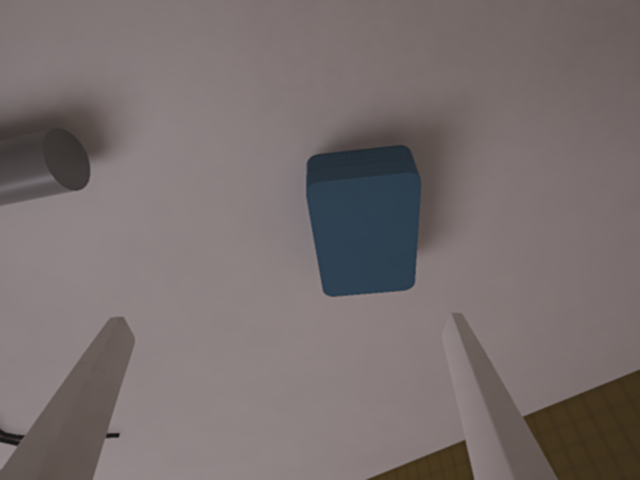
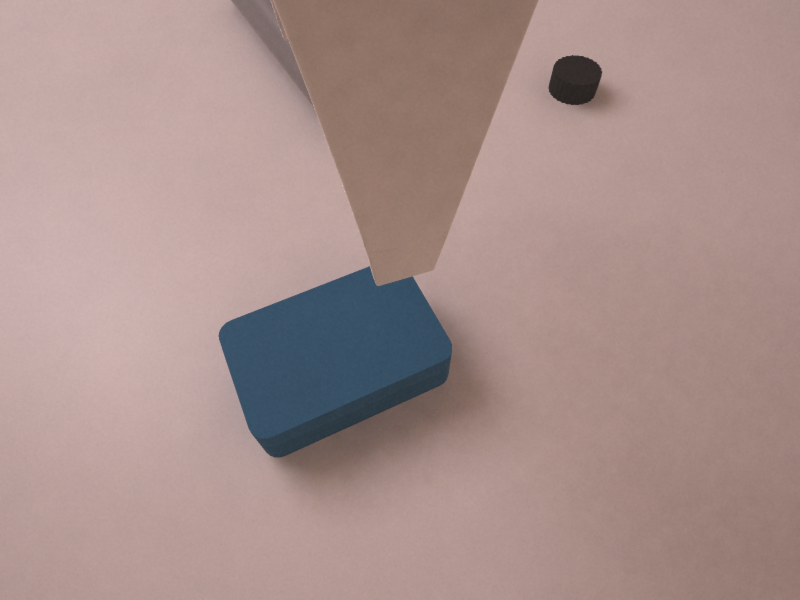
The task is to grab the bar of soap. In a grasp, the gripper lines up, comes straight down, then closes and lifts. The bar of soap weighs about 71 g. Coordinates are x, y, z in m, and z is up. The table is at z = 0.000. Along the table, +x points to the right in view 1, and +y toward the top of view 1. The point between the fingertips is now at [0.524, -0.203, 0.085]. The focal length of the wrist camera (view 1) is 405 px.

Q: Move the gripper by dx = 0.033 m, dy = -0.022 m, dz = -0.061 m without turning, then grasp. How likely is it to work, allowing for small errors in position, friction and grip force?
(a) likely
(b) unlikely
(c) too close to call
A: c

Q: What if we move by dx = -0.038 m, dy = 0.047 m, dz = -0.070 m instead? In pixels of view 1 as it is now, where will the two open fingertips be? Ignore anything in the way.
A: [51, 106] and [329, 103]

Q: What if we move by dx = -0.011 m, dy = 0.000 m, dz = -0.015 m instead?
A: [112, 294] and [406, 290]
